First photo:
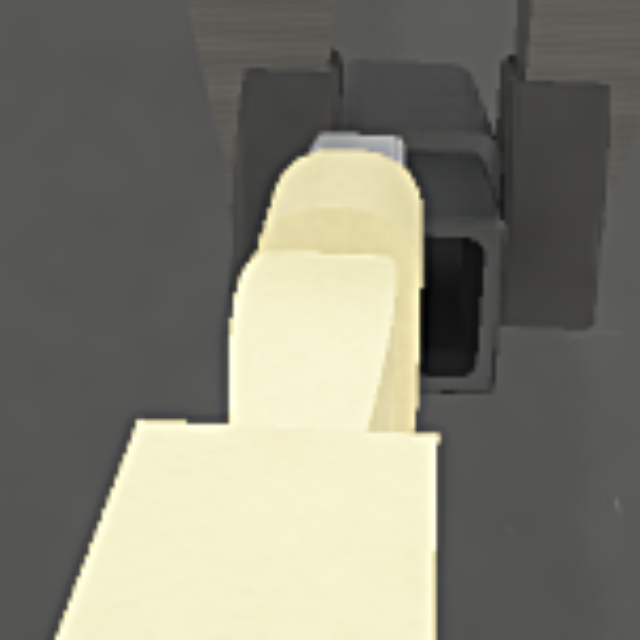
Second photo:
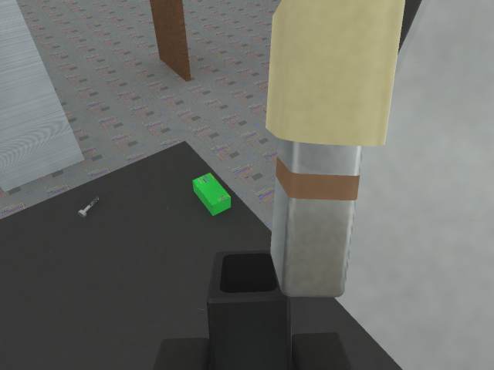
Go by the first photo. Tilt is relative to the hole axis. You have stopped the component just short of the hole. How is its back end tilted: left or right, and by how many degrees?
Left, 5°
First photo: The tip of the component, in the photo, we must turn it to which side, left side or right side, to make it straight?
left
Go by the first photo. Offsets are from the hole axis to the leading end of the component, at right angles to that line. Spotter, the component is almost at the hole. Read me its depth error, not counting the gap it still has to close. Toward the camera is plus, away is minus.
+10.2 mm
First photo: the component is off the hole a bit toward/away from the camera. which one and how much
toward, 10.2 mm
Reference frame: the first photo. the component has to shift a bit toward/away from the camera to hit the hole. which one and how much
away, 10.2 mm
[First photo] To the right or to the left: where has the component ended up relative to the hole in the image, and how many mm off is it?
To the left, 3.9 mm
